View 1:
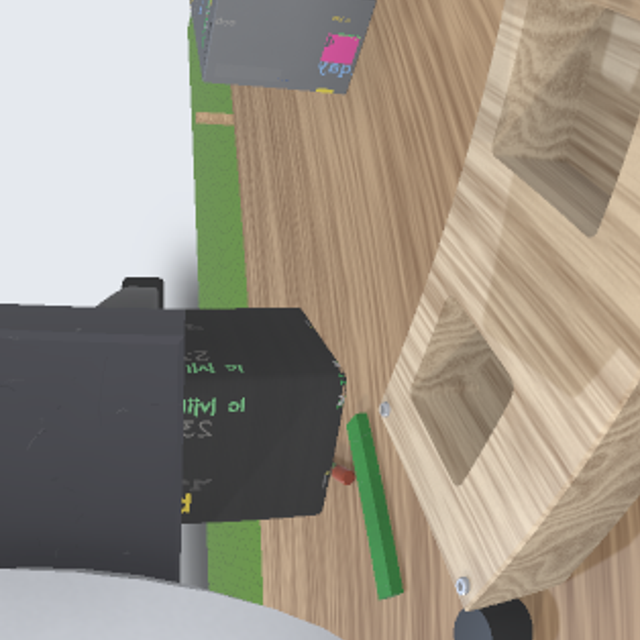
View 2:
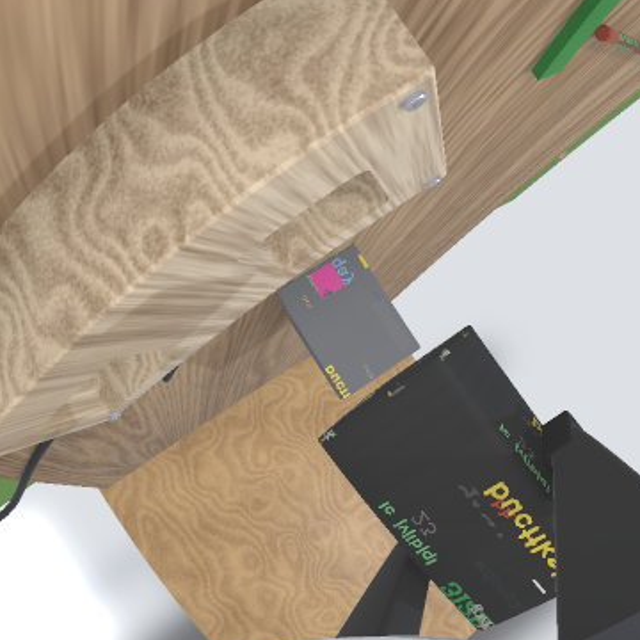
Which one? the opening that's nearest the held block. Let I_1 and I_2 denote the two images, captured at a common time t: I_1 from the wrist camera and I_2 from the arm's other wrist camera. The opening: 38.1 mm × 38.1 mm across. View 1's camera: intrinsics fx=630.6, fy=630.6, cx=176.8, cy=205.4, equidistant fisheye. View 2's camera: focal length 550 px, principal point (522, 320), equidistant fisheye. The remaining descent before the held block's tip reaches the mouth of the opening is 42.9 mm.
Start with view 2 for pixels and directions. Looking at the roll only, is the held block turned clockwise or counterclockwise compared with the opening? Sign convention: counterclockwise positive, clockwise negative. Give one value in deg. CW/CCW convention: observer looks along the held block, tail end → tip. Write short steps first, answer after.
Across its tip, its midline runs from (344, 415) to (456, 337)
Matched to the opening, that would run from (339, 419) to (458, 334)
So it's rolled about 14° counterclockwise
Answer: 14
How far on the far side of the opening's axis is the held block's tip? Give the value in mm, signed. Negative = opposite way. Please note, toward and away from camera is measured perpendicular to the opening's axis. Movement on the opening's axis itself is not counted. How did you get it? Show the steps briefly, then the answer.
View 2: tip at (397, 378), opening at (318, 227)
View 1: tip at (310, 408), opening at (455, 390)
Let g be the gap along the axis, d the offset away from view 2's camera, and s the offset to the right in view 2
s ≈ -3.6 mm
In view 2 it looks 40.1 mm out along the axis: 0.96 g + 0.27 d = 40.1
In view 1 it looks 1.7 mm across the axis (down is positive): -0.82 d + 0.57 s = 1.7
Solving: g = 43.1 mm, d = -4.6 mm
Answer: -4.6
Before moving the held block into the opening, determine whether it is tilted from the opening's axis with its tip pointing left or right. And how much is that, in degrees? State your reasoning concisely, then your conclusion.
Tip at (397, 378)
50 mm back along its center line: (516, 533)
If it were straight, that would be at (511, 537)
The difference has a component of 6.9 px right
At about 3.86 px/mm, that's 6.9 / 3.86 = 1.8 mm
Its tail end leans asin(1.8 / 50) = 2° that way, so its tip points left
Answer: left, 2°
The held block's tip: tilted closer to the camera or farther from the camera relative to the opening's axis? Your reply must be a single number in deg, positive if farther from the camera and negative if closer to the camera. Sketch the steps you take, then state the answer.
Tip at (397, 378)
50 mm back along its center line: (516, 533)
If it were straight, that would be at (511, 537)
The difference has a component of 0.7 px farther from the camera
At about 1.45 px/mm, that's 0.7 / 1.45 = 0.5 mm
Its tail end leans asin(0.5 / 50) = 1° that way, so its tip points closer to the camera
Answer: -1
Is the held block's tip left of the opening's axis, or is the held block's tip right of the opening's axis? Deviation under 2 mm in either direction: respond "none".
left
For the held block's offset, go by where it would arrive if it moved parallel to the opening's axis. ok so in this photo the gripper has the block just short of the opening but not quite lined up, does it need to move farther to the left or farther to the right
farther to the right
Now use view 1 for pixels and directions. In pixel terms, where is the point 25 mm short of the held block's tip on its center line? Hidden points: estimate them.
(202, 412)
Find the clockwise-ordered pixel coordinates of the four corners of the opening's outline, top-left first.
(449, 289), (517, 386), (457, 491), (407, 393)
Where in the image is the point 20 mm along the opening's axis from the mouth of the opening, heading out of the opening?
(388, 396)
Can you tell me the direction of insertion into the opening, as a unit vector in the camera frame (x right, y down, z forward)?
[0.99, 0.04, 0.13]
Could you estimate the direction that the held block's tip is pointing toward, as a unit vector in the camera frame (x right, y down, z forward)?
[1.00, 0.02, 0.10]
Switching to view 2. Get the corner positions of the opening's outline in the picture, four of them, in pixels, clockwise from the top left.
(231, 264), (368, 167), (390, 200), (283, 274)
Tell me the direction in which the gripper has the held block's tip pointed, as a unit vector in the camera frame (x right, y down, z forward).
[-0.57, -0.82, -0.09]
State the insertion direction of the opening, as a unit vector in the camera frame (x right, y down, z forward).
[-0.55, -0.83, -0.07]
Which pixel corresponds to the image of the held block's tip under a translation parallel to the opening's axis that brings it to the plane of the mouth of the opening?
(304, 231)
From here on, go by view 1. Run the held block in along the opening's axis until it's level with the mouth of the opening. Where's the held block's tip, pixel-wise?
(467, 396)
